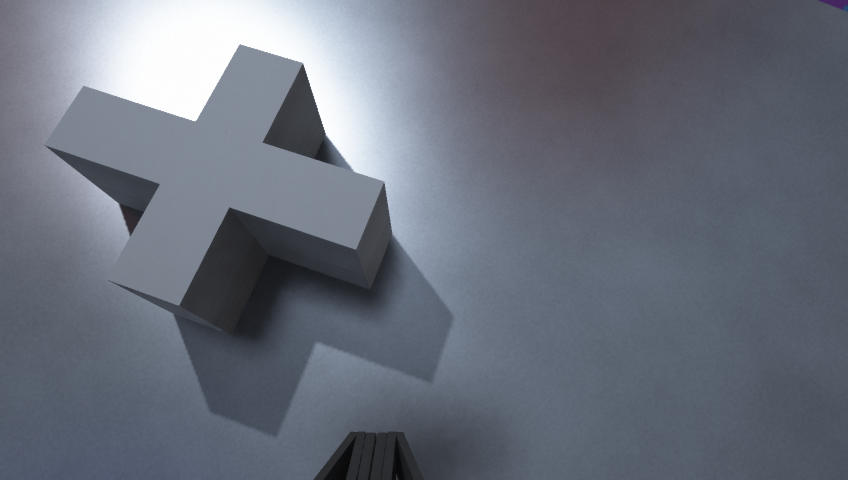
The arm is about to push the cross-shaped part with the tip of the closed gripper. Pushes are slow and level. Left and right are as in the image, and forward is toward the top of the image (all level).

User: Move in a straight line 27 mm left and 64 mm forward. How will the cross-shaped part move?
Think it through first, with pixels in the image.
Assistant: The push goes from (377, 450) to (276, 179).
In the image, it goes mostly up.
The center of mass is at (235, 193). Projected to the push's height, it's at (231, 188).
The push's line passes right of the center of mass.
Pushing up, right of the center of mass, turns it counterclockwise.
Answer: It slides, and turns counterclockwise by about 20° (seen from above).
